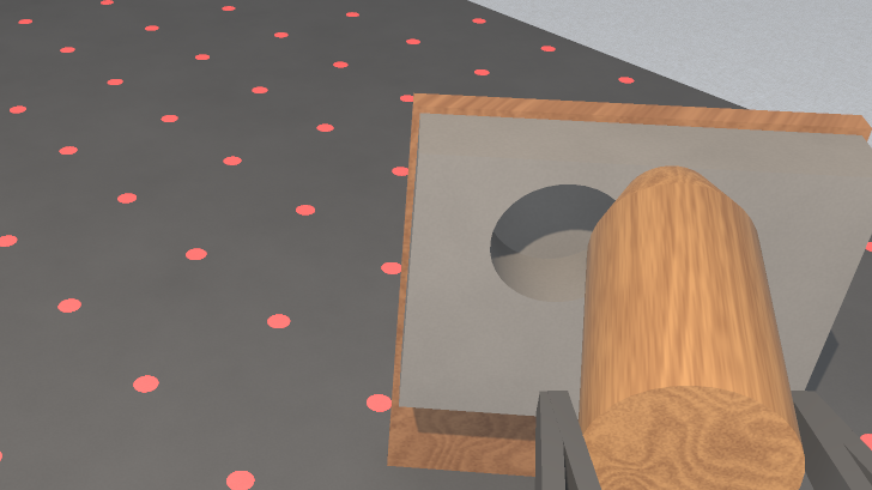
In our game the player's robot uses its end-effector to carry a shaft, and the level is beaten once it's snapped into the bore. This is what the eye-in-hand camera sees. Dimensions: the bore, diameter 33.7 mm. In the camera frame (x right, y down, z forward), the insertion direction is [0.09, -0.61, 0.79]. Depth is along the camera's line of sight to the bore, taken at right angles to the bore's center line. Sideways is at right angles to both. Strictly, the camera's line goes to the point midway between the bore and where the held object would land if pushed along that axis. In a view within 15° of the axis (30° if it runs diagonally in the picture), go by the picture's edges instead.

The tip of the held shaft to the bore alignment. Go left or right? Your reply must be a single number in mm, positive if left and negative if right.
23
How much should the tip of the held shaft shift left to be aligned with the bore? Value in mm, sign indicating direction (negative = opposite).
23
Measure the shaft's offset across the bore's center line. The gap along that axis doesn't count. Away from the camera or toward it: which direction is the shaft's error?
Toward the camera.
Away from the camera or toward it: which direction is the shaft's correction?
Away from the camera.
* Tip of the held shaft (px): (667, 206)
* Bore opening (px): (560, 245)
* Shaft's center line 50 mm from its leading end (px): (679, 368)
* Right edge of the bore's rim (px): (632, 226)
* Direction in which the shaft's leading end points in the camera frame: [0.24, -0.60, 0.77]
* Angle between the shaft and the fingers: 14°
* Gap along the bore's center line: 30 mm
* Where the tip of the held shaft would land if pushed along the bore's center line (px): (641, 137)
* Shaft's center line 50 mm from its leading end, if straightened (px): (729, 373)
